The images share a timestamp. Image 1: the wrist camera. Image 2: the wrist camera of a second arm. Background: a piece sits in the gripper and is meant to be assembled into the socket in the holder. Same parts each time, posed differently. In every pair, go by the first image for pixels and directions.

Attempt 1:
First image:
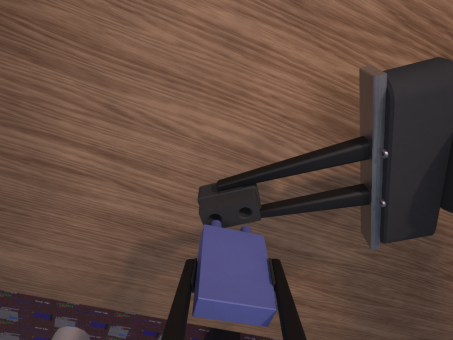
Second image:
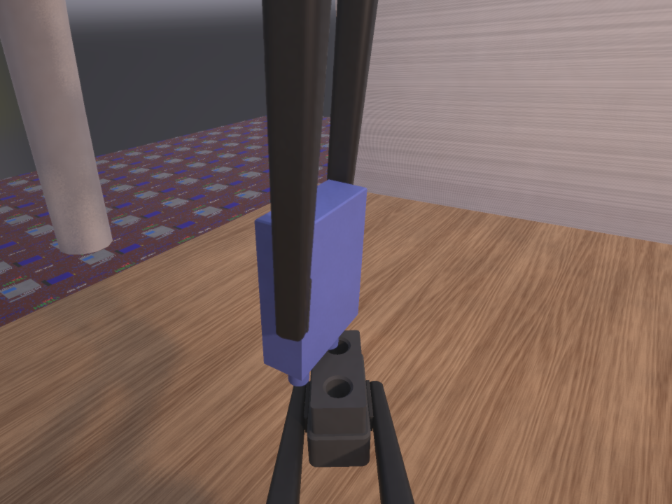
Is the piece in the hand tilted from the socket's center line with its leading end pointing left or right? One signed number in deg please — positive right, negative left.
0
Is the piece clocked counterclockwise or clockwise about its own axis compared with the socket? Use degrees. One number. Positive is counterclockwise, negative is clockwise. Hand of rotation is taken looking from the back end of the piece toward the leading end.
-29
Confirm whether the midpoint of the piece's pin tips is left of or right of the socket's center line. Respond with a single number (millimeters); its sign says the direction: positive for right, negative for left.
0
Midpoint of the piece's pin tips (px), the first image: [230, 226]
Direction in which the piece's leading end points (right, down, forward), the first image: [-0.02, -0.48, 0.87]
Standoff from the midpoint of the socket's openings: 0 mm

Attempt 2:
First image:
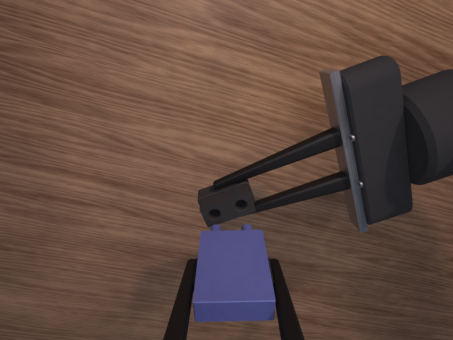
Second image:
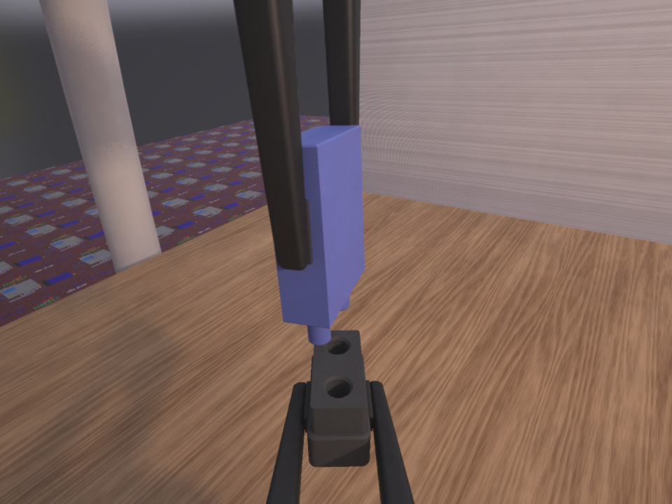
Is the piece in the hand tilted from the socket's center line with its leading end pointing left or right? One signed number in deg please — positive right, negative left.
4
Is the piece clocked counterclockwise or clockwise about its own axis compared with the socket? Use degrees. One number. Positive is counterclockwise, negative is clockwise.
-19
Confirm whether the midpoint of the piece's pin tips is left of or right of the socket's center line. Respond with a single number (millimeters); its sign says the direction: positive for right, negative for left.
0
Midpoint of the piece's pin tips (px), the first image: [231, 227]
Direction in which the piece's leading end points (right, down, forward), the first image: [-0.01, -0.45, 0.89]
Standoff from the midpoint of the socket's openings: 17 mm

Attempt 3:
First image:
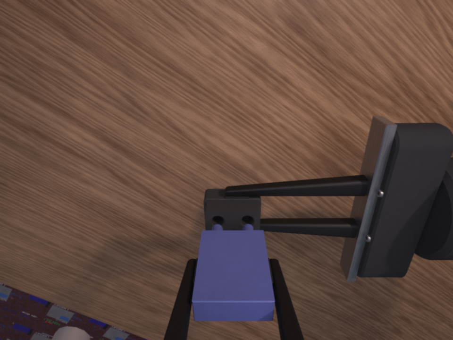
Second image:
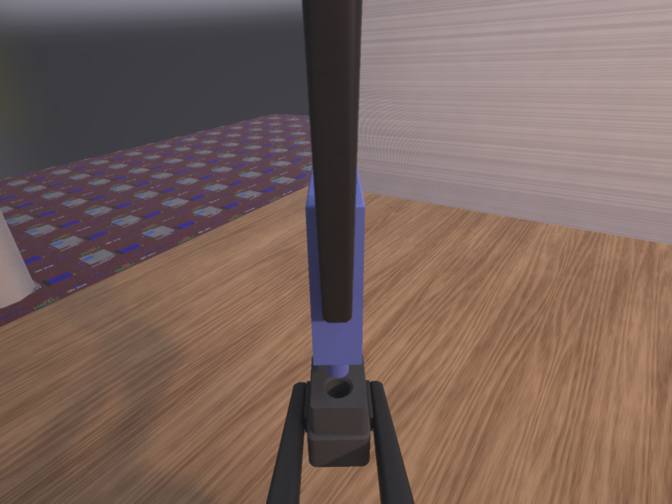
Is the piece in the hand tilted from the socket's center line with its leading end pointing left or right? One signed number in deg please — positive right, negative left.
0
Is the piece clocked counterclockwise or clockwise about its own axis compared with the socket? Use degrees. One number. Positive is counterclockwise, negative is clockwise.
0
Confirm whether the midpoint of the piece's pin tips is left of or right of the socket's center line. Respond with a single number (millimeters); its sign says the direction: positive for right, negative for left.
0
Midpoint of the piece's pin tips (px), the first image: [232, 227]
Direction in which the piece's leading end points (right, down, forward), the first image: [0.01, -0.45, 0.89]
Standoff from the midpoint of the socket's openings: 6 mm

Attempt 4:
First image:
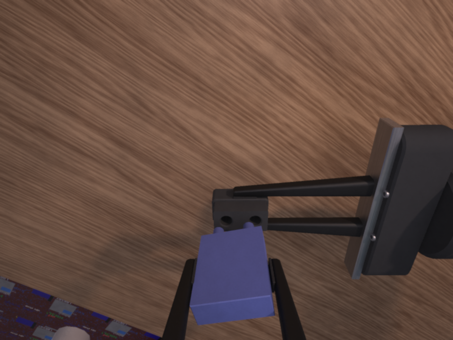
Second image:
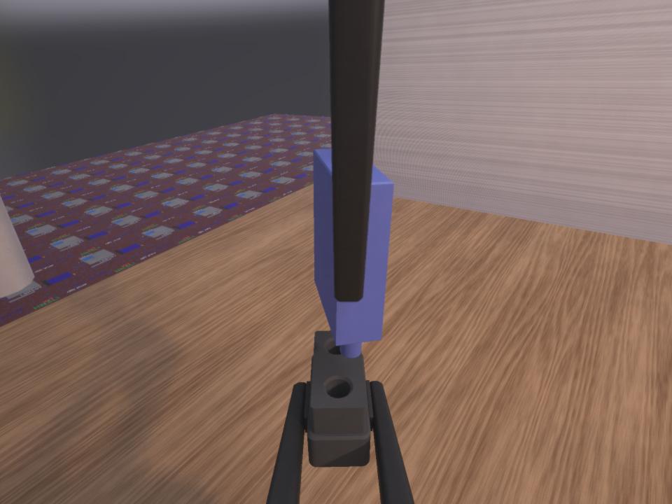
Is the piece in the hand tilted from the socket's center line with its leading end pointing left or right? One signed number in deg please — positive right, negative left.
1
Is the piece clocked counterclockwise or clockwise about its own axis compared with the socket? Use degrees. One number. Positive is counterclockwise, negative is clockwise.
12
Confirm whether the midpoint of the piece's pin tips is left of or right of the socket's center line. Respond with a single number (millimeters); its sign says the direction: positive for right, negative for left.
-4
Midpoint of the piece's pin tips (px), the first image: [233, 228]
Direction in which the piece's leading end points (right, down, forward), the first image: [0.03, -0.44, 0.90]
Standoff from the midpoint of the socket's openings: 9 mm

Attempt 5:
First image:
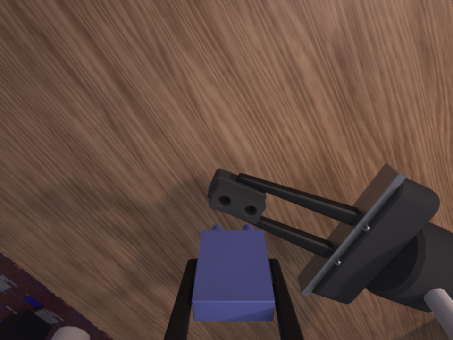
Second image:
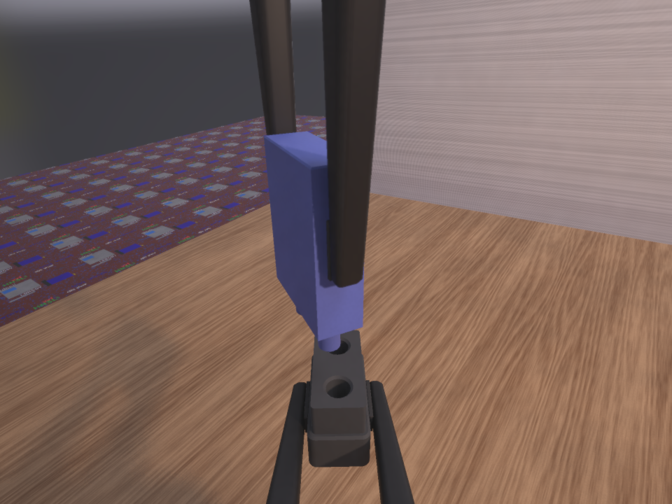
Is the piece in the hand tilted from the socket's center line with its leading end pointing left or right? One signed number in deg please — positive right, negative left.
0
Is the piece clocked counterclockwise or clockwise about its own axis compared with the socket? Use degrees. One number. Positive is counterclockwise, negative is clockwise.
24
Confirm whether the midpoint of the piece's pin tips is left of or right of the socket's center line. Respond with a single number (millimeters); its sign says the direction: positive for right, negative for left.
-3
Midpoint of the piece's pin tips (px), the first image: [232, 227]
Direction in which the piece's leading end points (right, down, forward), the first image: [0.01, -0.45, 0.89]
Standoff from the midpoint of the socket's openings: 14 mm

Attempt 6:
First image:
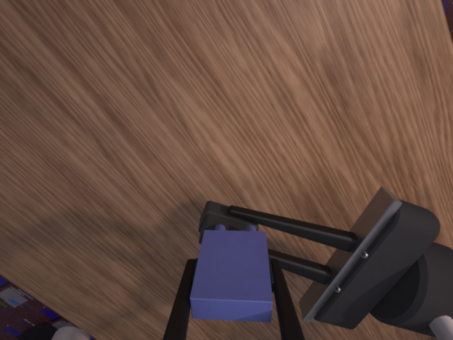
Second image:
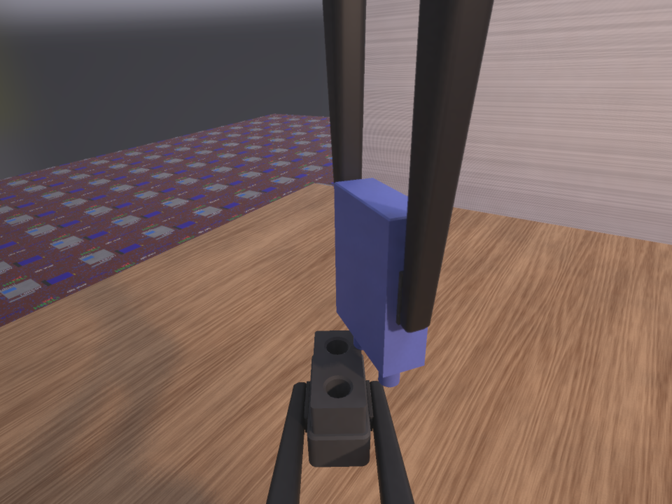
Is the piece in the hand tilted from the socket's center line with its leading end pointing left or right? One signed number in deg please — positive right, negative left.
3
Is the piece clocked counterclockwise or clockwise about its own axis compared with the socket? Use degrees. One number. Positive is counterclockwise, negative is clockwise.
21
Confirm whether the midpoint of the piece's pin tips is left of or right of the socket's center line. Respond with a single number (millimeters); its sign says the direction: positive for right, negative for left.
4
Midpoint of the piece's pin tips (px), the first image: [235, 228]
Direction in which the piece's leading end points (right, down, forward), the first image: [0.06, -0.43, 0.90]
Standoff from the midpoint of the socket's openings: 1 mm
